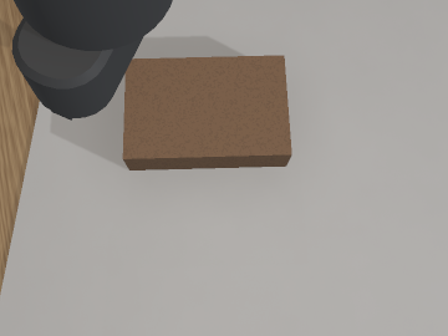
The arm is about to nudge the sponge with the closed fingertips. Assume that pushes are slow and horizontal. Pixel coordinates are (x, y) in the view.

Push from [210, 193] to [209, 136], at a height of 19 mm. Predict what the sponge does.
It slides along with almost no turn.
